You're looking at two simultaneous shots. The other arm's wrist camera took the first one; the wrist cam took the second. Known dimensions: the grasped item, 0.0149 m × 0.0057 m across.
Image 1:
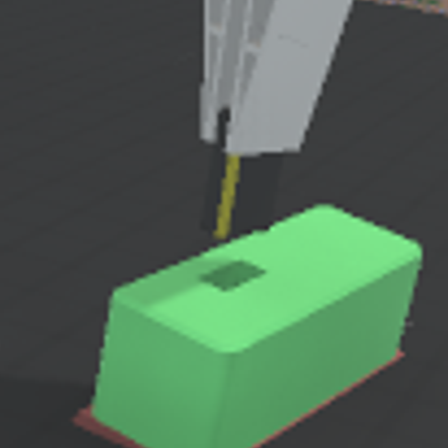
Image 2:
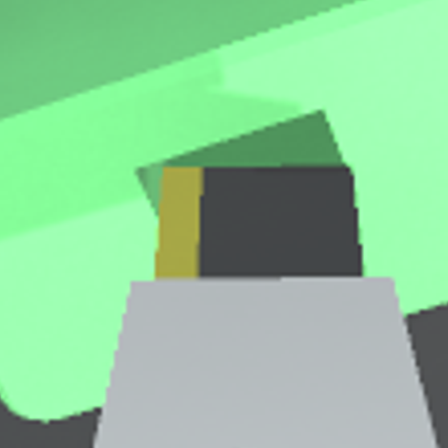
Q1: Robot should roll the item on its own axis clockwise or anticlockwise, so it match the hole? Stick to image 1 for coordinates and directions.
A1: anticlockwise

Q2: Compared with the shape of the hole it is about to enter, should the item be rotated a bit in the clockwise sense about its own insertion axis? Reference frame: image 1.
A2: No

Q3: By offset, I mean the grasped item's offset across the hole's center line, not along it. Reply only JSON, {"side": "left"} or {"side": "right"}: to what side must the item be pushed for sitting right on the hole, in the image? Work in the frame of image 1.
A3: {"side": "right"}

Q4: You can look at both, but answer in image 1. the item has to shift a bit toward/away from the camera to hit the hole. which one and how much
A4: toward, 4 mm

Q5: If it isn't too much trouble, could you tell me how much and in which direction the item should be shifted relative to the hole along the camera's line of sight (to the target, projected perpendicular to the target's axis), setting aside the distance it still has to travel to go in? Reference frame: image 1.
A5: 4 mm toward the camera
